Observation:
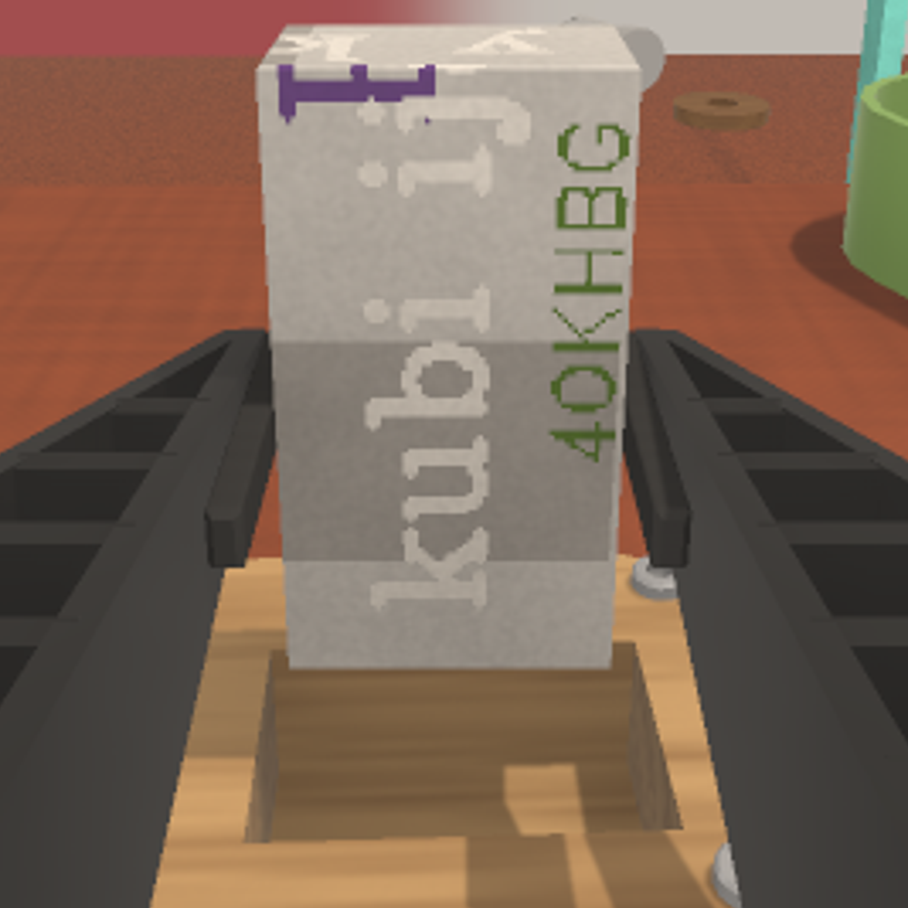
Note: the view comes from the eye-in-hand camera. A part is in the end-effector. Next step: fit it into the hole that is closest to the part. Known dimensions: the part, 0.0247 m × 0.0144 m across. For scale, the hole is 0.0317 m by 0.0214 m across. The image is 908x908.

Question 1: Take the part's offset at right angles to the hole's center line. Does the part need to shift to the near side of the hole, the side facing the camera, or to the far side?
near
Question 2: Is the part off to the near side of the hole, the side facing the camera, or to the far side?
far
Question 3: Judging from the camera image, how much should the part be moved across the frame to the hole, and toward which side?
0.7 mm toward the right
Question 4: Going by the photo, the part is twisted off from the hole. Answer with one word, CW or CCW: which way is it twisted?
CW
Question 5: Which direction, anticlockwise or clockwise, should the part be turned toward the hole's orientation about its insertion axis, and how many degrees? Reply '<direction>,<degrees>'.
anticlockwise,2.3
